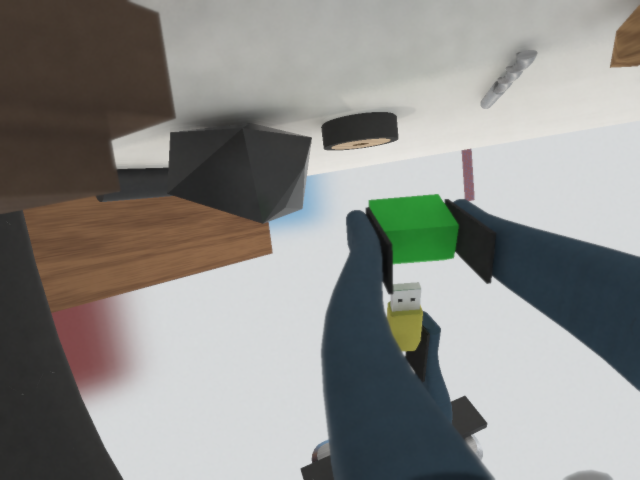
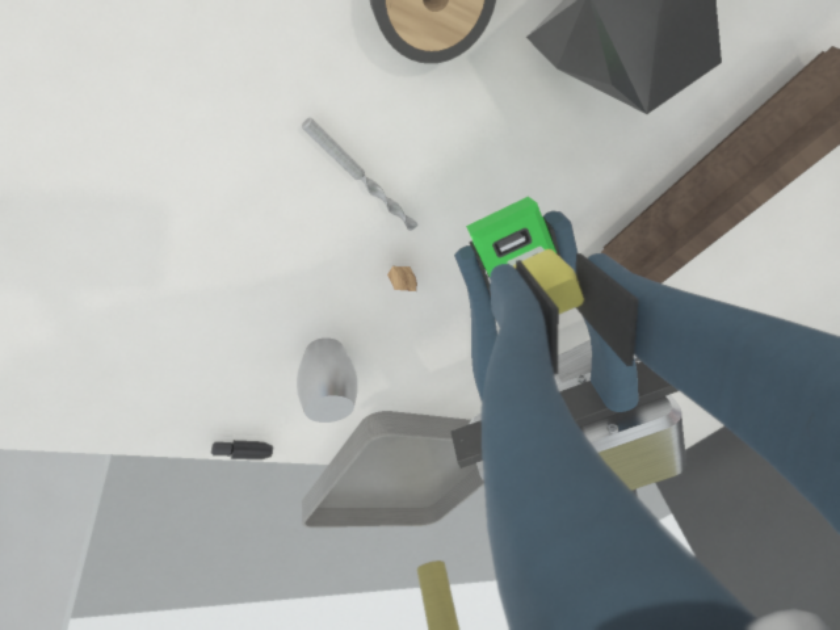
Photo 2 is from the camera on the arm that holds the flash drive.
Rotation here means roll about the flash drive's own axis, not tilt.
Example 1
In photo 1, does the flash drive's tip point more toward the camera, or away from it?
Toward
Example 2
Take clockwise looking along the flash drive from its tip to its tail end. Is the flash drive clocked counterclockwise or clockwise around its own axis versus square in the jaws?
Clockwise
